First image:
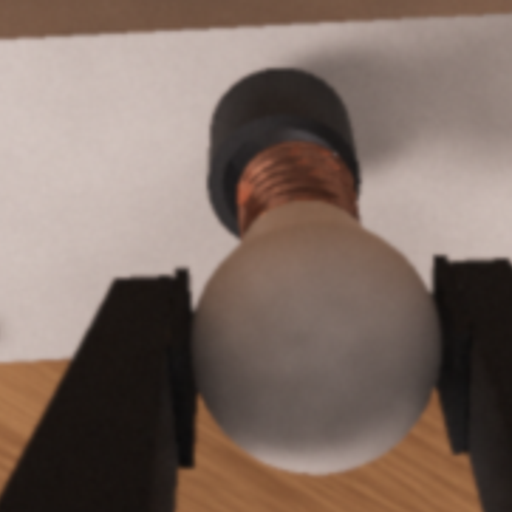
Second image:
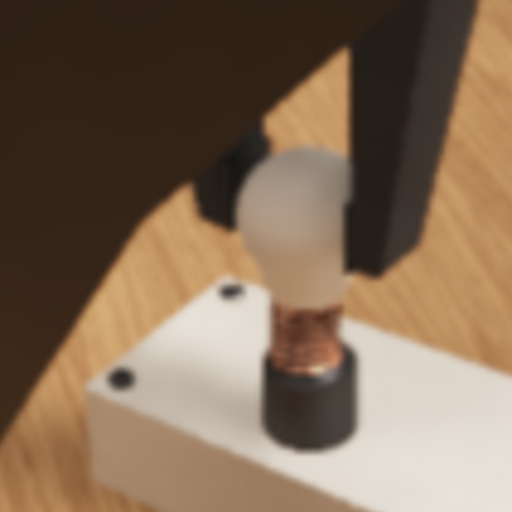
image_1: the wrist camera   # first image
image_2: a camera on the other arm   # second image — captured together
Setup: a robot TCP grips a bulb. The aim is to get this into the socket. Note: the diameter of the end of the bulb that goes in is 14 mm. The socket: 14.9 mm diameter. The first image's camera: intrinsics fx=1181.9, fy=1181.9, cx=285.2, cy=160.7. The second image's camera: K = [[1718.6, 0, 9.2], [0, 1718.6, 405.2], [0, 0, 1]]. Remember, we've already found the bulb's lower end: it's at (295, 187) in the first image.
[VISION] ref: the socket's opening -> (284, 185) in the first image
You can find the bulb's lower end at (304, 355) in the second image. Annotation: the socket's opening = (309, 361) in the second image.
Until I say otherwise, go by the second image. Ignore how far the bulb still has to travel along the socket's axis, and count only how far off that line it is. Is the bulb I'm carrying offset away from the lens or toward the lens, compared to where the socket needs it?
It's offset away from the lens.
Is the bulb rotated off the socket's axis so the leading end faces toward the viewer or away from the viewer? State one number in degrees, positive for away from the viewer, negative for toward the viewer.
-4.1
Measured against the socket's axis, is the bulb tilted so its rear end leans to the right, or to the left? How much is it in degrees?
1.4 degrees right
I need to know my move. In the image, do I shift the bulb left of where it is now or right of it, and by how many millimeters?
Right of it, 1.0 mm
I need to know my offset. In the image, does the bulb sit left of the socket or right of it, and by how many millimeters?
Left of it, 1.0 mm
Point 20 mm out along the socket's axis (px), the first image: (291, 272)
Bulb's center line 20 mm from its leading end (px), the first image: (308, 286)
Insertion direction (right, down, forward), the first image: [-0.04, -0.44, 0.90]
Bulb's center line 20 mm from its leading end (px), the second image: (305, 262)
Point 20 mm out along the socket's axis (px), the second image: (309, 271)
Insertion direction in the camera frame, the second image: [0.11, 0.80, 0.59]
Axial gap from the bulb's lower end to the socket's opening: 0.6 mm
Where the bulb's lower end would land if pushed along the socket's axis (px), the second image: (304, 358)
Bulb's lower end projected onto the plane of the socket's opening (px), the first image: (295, 185)
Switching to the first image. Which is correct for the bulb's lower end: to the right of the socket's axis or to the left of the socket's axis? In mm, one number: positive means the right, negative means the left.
1.3
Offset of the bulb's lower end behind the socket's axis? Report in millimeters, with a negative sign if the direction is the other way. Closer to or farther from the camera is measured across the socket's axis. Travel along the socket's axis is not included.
0.1
